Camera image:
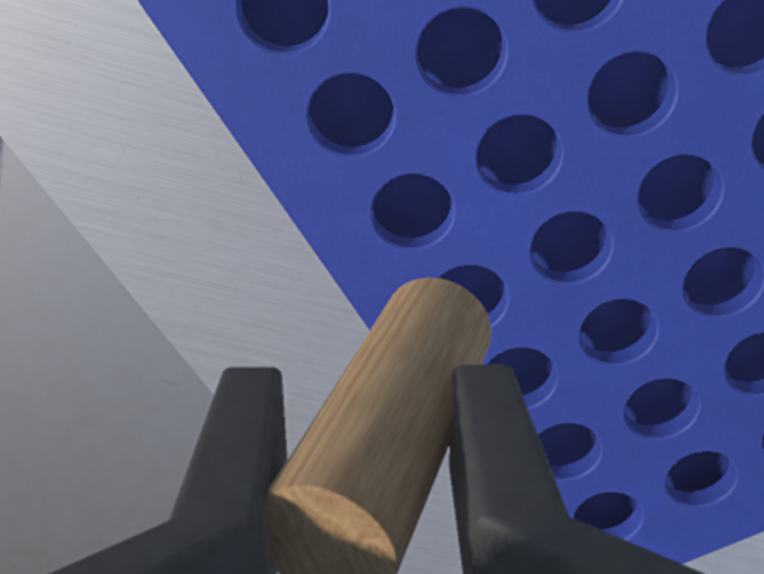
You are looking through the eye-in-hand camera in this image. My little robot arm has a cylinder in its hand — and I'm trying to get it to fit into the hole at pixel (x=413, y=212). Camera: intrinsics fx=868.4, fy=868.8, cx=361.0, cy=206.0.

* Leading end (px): [438, 325]
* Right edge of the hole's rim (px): [453, 207]
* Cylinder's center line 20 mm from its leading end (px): [392, 413]
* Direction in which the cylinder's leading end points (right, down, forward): [0.34, -0.41, 0.85]
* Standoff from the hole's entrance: 61.8 mm
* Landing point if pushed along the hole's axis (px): [413, 158]
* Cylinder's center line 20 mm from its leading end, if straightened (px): [451, 418]
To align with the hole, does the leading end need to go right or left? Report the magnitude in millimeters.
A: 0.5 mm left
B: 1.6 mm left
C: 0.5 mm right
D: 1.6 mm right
B
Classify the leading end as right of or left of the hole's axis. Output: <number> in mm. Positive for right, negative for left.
1.6
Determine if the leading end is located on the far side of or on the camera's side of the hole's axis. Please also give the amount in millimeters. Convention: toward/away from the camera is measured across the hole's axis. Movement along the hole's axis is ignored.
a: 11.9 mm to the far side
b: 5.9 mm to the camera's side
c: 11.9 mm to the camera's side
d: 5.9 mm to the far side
c
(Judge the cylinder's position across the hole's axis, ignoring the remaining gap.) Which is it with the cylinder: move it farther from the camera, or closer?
Move it farther from the camera, 11.9 mm.
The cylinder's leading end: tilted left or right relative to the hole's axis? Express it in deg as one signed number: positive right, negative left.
20
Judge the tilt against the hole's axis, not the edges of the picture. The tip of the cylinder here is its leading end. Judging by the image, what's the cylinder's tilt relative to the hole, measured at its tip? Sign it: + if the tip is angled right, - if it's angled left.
20°
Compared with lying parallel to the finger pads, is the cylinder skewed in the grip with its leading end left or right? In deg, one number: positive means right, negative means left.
20
